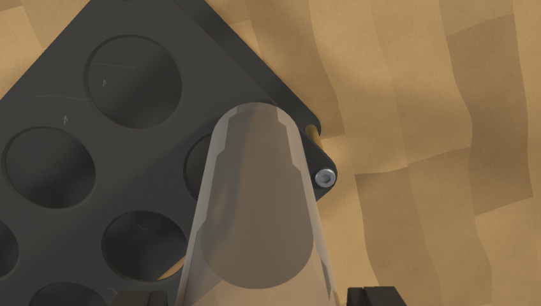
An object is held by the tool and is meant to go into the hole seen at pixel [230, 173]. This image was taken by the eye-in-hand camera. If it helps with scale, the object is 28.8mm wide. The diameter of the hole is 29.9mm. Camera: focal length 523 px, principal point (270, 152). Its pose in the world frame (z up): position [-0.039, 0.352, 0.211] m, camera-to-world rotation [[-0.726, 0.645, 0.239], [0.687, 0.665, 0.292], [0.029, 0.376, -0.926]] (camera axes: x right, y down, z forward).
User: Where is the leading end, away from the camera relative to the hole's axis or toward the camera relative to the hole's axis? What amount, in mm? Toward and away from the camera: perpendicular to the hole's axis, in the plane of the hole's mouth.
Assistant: 13 mm toward

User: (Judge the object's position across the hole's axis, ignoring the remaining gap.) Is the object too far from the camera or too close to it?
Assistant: Too close to the camera, by 13 mm.

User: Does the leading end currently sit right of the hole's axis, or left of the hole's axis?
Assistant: right

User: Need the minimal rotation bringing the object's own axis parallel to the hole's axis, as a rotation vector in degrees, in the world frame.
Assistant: [0, 0, 0]

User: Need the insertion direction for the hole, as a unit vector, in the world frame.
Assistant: [0.00, 0.00, -1.00]

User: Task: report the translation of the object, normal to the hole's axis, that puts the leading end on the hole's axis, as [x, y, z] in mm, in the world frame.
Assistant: [15.3, 3.1, 0.0]
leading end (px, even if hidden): (256, 144)
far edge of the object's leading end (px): (253, 181)
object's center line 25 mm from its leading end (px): (256, 177)
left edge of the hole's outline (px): (185, 171)
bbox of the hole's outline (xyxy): [186, 132, 273, 211]
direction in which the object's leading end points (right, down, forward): [-0.03, -0.38, 0.93]
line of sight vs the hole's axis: 24°
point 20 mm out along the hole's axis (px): (227, 200)

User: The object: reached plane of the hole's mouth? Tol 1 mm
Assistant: no
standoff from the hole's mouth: 6 mm
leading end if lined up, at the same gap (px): (229, 181)
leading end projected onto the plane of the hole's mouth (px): (256, 137)
